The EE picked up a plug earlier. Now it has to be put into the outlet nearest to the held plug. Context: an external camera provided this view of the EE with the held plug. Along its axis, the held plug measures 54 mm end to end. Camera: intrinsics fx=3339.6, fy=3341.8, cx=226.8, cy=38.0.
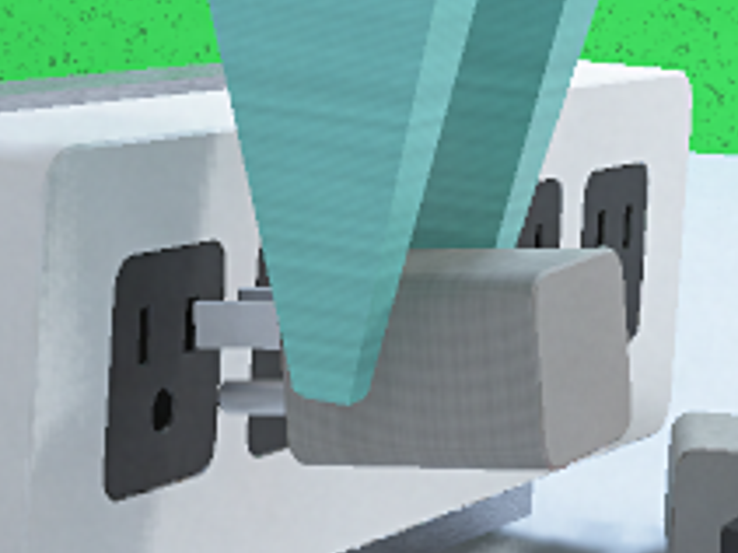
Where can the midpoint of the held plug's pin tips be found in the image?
(221,354)

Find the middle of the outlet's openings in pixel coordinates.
(166,368)

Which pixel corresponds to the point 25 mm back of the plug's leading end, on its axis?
(384,355)

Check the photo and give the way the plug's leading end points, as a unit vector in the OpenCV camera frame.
[-0.87, 0.04, 0.49]

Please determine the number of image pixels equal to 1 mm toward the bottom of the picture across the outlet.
7.3

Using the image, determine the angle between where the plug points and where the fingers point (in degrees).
81.7

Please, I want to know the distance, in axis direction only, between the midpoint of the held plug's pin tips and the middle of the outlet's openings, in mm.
7

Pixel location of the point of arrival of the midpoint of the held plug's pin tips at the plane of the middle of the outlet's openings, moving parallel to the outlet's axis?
(174,347)

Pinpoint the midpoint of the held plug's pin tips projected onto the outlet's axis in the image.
(212,375)

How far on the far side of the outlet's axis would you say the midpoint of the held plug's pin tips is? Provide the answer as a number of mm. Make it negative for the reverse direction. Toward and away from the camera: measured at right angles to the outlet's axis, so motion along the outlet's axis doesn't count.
1

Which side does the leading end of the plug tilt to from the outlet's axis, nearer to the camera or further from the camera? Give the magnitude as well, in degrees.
1.8° further

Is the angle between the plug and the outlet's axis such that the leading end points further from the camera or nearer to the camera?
further

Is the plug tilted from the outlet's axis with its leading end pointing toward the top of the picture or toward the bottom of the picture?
down

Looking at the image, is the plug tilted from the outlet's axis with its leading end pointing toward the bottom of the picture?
yes

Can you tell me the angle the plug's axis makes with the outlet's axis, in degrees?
7.3
